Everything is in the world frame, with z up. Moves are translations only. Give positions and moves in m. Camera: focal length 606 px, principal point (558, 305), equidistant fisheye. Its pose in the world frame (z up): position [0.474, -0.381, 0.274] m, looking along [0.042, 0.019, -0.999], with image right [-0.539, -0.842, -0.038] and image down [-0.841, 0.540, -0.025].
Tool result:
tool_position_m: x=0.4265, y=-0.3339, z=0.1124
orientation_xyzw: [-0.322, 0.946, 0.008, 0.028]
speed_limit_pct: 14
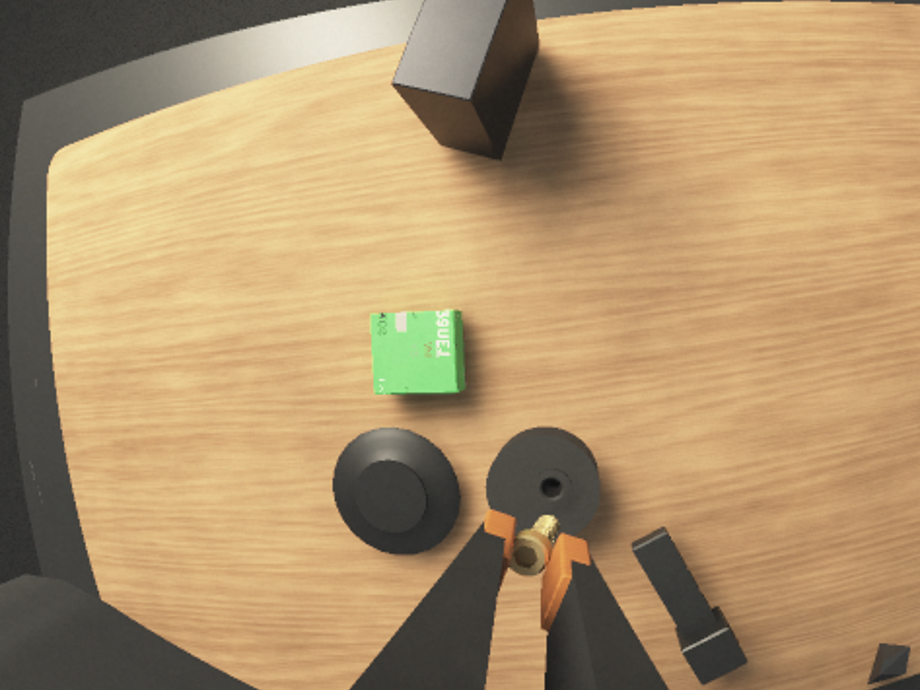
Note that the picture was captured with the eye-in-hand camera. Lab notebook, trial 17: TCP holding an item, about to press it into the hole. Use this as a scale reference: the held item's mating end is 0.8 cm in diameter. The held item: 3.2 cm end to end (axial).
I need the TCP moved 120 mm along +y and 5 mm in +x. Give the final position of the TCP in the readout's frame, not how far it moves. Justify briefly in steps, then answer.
Now at x=0.4265, y=-0.3339, z=0.1124
Move by x=0.0050, y=0.1200, z=0.0000
x: 0.4265 + 0.0050 = 0.4315
y: -0.3339 + 0.1200 = -0.2139
z: 0.1124 + 0.0000 = 0.1124
Answer: x=0.4315, y=-0.2139, z=0.1124

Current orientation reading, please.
[-0.322, 0.946, 0.008, 0.028]

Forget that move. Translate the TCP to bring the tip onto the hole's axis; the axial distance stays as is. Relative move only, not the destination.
x=-0.0033, y=0.0044, z=0.0000
